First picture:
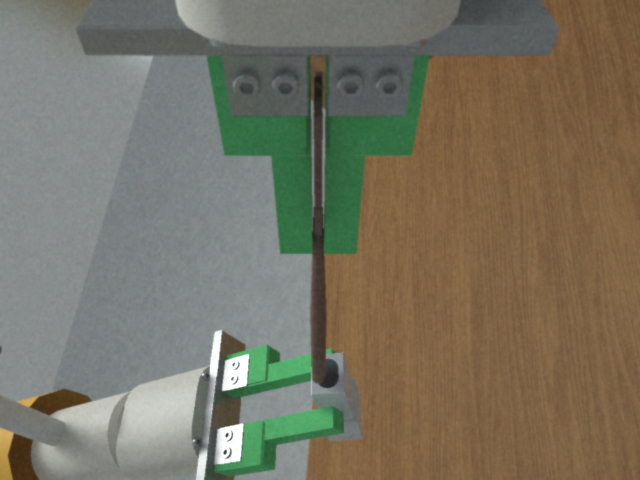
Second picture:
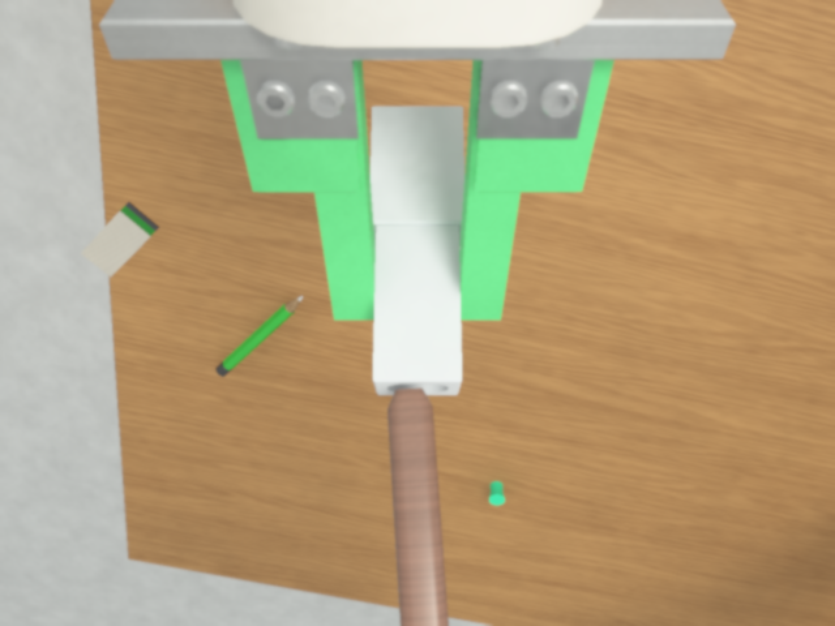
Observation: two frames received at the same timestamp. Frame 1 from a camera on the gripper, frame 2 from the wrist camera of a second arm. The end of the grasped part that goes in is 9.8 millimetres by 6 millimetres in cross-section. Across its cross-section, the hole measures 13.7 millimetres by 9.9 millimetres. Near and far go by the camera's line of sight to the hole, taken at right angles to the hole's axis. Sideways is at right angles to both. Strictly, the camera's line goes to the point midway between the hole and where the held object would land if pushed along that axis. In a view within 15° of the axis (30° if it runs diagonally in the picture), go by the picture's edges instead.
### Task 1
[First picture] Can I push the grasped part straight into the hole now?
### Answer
No. Tilt the grasped part's tail end 10° left, pivoting on its leading end. Move the grasped part 4.4 mm right. Then push it straight in.
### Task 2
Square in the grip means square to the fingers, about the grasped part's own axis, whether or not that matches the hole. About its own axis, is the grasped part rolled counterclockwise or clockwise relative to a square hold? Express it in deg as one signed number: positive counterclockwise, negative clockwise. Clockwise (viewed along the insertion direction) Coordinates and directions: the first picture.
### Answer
0
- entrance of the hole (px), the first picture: (327,373)
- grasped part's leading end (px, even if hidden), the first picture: (318,377)
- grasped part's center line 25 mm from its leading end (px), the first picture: (318,349)
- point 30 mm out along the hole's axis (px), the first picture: (316,344)
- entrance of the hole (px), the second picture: (417,388)
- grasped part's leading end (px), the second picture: (408,389)
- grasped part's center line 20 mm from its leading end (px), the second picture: (415,484)
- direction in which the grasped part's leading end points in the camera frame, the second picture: [-0.07, -0.99, 0.16]
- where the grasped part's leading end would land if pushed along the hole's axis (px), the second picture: (408,384)
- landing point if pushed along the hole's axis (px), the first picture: (318,377)
